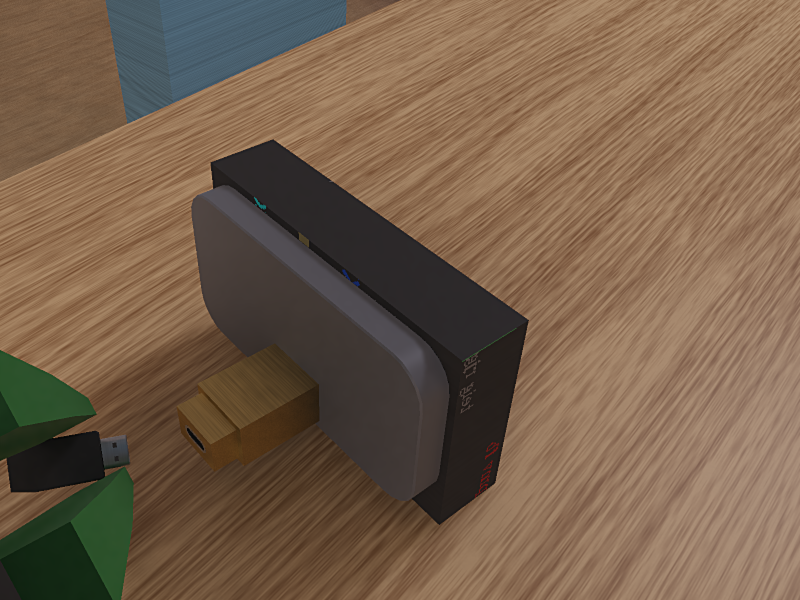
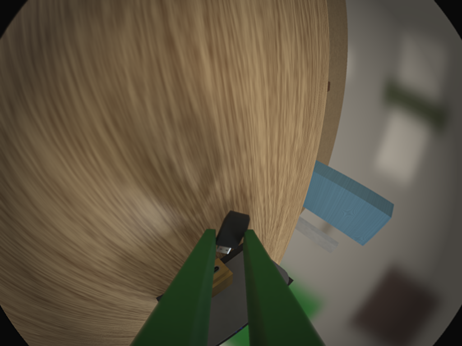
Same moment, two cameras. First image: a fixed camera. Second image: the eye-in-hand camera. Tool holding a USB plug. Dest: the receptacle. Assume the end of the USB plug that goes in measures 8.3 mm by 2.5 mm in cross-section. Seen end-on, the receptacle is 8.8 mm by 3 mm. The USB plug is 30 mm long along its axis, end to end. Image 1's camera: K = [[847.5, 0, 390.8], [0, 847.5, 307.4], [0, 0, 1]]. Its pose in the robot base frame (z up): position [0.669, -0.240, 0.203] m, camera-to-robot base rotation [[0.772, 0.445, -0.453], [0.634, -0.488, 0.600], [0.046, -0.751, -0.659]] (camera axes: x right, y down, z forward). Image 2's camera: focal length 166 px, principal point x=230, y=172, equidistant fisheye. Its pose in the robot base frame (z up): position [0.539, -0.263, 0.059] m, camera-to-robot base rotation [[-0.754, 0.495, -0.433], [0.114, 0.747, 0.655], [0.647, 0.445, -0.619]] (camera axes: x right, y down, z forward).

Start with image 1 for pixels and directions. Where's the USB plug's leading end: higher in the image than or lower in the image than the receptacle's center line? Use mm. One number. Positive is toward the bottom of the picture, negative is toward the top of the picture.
-6.2
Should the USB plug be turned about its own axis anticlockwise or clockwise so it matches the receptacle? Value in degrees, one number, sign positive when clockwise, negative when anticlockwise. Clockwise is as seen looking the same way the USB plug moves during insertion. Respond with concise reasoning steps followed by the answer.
Across its tip, its midline runs from x=126, y=434 to x=130, y=464
Matched to the receptacle, that would run from x=127, y=438 to x=129, y=461
So it's rolled about 41° clockwise
Answer: -41
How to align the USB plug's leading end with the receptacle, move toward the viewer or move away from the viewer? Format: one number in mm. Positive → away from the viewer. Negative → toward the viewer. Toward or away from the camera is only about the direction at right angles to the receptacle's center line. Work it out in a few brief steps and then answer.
Image 1: tip at x=128, y=449, receptacle at x=195, y=438
Image 2: tip at x=222, y=251, receptacle at x=213, y=270
Let g be the gap along the axis, d the offset away from image 1's camera, and s the offset downward in image 1
s ≈ -6.2 mm
In image 1 it looks 16.7 mm out along the axis: 0.96 g + 0.27 d = 16.7
In image 2 it looks 10.7 mm out along the axis: 0.36 g + 0.91 d + 0.2 s = 10.7
Solving: g = 15.4 mm, d = 7.0 mm
Answer: -7.0
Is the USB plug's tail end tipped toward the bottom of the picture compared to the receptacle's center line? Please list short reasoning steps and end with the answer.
Tip at x=128, y=449
30 mm back along its center line: x=9, y=471
If it were straight, that would be at x=20, y=508
The difference has a component of 38.3 px toward the top of the picture
At about 3.89 px/mm, that's 38.3 / 3.89 = 9.8 mm
Its tail end leans asin(9.8 / 30) = 19° that way, so its tip points toward the bottom of the picture
Answer: no
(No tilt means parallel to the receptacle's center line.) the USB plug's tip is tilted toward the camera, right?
yes
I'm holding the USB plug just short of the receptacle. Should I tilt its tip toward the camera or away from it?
Away from the camera.
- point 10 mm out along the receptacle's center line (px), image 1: x=162, y=457
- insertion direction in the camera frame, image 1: [0.75, -0.41, 0.52]
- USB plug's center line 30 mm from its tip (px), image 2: x=240, y=215
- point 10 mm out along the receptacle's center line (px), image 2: x=212, y=265
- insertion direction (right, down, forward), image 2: [-0.01, 0.82, 0.57]
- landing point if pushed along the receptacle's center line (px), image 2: x=222, y=261
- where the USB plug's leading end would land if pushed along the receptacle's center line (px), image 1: x=178, y=422
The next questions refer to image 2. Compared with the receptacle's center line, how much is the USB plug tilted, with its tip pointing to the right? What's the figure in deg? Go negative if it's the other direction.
-21
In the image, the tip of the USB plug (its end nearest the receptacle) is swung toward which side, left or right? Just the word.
left
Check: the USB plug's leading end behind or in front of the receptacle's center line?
behind
